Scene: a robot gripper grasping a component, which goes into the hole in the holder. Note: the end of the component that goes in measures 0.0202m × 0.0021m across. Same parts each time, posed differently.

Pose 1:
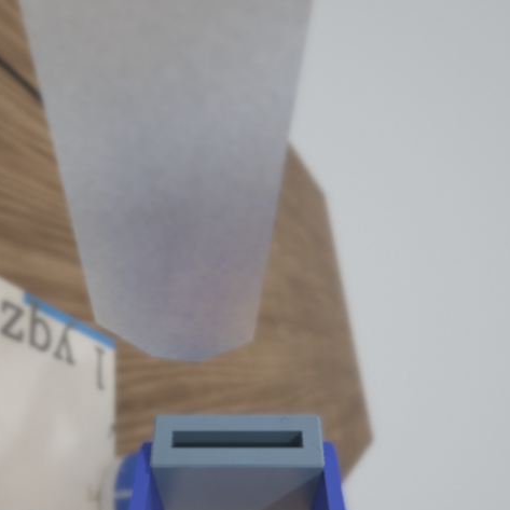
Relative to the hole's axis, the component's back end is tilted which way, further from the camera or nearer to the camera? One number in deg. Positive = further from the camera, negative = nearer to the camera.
-5
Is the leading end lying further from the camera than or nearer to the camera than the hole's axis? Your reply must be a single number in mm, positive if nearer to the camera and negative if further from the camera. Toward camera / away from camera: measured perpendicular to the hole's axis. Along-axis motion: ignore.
-4.1
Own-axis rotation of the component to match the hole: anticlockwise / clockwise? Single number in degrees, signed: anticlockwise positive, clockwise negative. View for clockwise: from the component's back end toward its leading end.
5
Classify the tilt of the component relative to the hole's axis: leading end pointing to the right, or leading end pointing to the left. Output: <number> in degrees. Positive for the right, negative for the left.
-4
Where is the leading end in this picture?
(176, 356)
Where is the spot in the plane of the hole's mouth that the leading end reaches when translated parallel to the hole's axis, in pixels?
(185, 420)
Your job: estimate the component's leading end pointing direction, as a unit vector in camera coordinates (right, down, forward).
[-0.07, 0.55, 0.83]

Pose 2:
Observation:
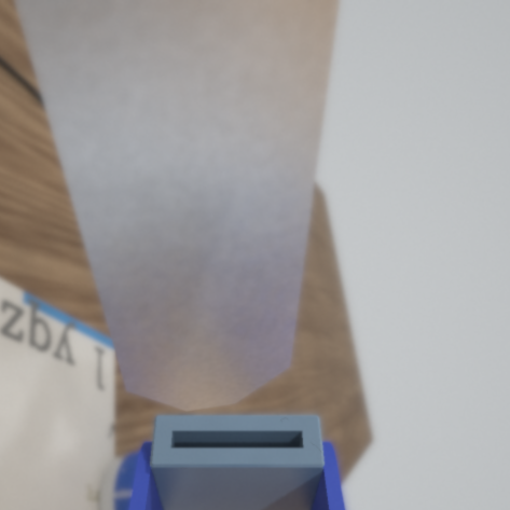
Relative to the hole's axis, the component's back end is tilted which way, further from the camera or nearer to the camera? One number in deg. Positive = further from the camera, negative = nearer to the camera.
0
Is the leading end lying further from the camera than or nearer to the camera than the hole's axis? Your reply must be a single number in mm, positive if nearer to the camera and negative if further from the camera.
3.8
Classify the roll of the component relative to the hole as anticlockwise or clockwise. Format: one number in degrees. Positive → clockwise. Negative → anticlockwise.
-10
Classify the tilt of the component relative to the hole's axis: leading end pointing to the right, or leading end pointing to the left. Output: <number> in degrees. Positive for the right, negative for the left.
0
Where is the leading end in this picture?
(210, 404)
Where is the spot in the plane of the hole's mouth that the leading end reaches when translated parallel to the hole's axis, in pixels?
(214, 461)
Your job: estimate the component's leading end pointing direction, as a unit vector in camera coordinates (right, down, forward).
[0.00, 0.61, 0.79]

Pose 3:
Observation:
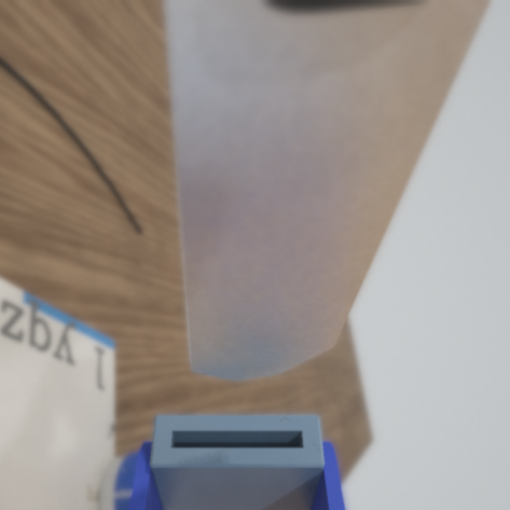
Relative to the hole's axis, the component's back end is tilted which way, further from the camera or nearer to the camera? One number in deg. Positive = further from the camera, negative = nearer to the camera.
-11
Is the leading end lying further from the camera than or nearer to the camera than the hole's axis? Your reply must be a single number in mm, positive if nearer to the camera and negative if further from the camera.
-5.0
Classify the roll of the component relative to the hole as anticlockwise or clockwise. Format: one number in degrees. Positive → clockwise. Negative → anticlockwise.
-12
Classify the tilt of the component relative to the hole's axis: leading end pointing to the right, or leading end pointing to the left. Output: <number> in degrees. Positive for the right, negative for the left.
-3
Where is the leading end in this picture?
(258, 374)
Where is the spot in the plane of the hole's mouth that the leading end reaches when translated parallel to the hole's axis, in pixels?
(256, 412)
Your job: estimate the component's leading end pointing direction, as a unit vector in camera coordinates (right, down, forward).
[-0.04, 0.45, 0.89]

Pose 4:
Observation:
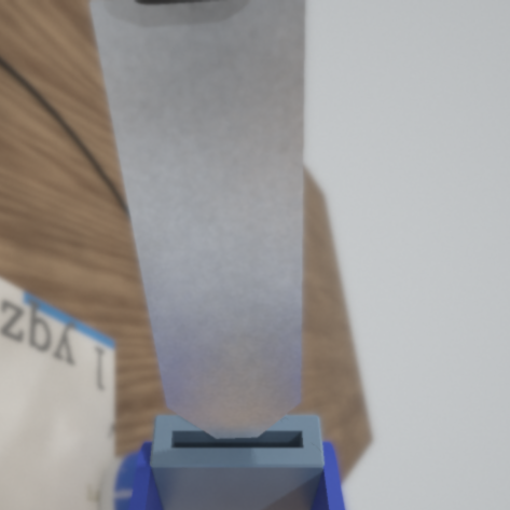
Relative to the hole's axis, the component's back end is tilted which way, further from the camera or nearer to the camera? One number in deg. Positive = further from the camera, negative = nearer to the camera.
14
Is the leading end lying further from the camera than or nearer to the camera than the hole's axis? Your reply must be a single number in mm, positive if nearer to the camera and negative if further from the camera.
0.0
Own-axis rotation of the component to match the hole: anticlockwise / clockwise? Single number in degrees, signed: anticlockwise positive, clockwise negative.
0
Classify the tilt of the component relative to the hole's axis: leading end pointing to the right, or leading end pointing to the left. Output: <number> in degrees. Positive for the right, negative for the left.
3
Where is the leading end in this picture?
(236, 435)
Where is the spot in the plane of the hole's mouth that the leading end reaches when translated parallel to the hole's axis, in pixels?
(236, 439)
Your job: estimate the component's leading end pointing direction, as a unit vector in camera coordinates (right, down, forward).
[0.06, 0.78, 0.62]

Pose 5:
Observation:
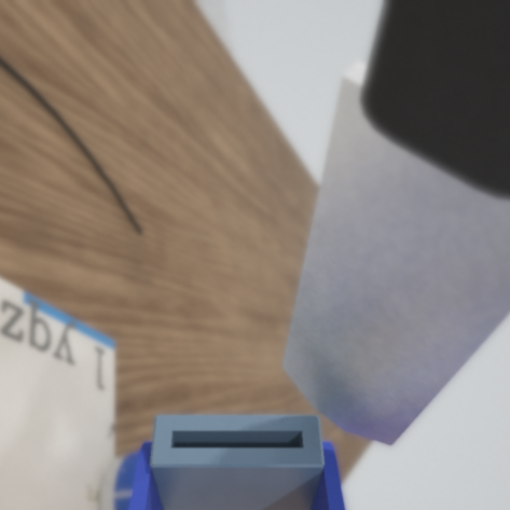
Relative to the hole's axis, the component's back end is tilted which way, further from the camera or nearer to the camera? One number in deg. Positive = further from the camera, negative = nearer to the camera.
-10
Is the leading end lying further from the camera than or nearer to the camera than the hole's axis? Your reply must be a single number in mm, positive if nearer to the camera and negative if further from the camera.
-6.2
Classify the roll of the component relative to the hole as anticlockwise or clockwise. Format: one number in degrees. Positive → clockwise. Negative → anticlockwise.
39
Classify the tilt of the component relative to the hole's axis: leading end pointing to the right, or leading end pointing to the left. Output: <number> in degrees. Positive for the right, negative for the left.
-3
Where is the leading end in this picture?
(330, 417)
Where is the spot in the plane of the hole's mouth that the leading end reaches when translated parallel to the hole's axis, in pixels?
(330, 419)
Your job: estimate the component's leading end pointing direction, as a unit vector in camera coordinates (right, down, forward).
[-0.02, 0.46, 0.89]

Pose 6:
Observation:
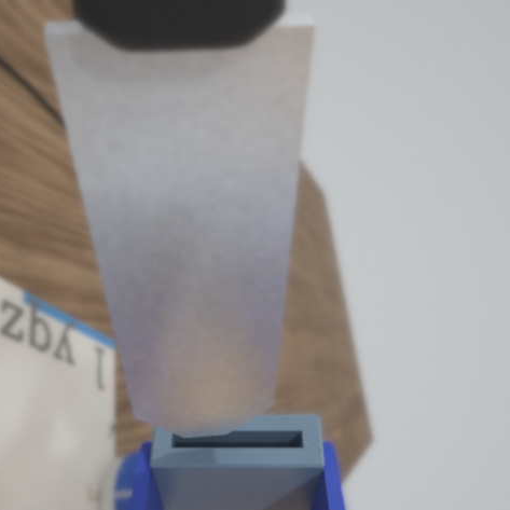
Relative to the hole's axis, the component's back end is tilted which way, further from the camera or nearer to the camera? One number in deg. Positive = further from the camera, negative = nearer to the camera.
2
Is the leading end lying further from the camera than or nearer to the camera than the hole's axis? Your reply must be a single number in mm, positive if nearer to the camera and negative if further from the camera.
0.1
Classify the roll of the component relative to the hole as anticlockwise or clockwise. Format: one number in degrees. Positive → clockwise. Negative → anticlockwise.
-6
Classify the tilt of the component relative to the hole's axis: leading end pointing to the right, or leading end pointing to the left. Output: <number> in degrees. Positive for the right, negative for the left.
-1
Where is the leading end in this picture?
(205, 433)
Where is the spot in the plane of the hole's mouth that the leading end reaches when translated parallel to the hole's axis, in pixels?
(206, 441)
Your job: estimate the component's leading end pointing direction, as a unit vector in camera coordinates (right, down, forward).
[-0.01, 0.64, 0.77]

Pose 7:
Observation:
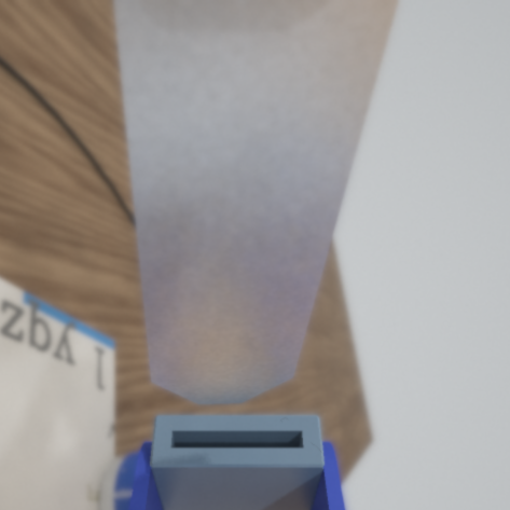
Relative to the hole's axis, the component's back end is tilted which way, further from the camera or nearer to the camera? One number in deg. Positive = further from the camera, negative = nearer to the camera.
-2
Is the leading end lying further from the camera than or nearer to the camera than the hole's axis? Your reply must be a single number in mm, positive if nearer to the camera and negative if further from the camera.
-2.4
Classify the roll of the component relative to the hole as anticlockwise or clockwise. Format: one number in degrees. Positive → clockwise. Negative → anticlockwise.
-4
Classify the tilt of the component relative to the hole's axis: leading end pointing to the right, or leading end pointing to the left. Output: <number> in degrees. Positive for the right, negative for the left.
-4
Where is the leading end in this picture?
(220, 401)
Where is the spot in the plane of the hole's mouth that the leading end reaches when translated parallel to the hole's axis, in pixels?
(221, 426)
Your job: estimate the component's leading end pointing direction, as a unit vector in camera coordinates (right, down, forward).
[-0.07, 0.59, 0.80]

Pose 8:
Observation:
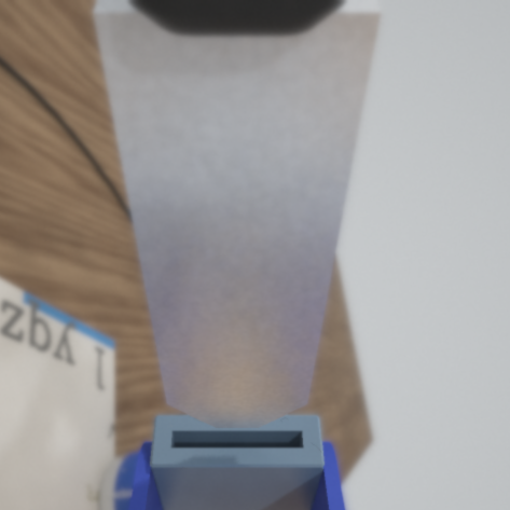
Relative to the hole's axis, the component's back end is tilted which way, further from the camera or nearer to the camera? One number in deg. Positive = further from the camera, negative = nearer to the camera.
0
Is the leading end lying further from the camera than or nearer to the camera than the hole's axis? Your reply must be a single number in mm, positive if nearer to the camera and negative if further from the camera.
0.0
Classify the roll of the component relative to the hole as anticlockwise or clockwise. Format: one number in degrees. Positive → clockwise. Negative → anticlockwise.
0
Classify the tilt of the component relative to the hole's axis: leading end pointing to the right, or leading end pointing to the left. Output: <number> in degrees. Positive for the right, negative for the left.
0
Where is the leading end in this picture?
(237, 424)
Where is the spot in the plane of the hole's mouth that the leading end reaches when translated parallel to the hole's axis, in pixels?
(237, 439)
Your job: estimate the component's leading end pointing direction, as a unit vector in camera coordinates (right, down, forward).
[0.00, 0.61, 0.79]
